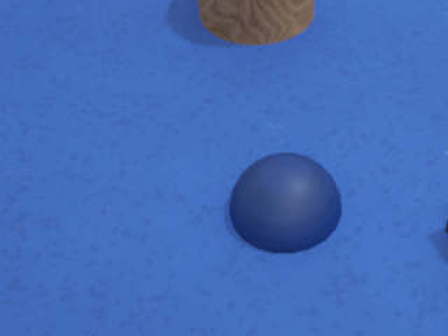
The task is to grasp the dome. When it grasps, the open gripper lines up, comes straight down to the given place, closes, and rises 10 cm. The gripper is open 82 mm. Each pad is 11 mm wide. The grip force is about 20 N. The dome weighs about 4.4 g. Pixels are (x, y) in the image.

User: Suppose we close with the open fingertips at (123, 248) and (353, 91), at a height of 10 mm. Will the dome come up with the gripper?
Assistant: No.
